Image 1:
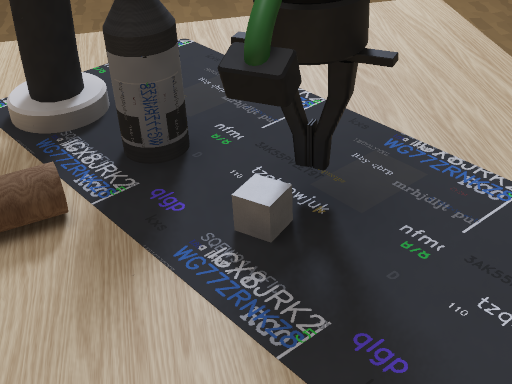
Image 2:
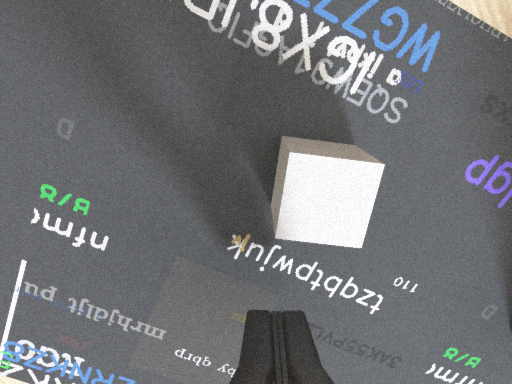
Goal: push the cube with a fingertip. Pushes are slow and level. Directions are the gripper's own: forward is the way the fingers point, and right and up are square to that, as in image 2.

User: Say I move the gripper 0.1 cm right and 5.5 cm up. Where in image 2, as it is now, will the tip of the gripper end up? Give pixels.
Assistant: [285, 192]

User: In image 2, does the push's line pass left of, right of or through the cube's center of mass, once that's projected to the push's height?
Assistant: Left of it

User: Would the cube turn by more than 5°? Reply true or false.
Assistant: true

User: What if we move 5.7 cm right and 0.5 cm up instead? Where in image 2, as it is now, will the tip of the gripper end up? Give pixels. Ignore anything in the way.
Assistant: [416, 313]

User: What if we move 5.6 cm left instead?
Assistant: [136, 318]
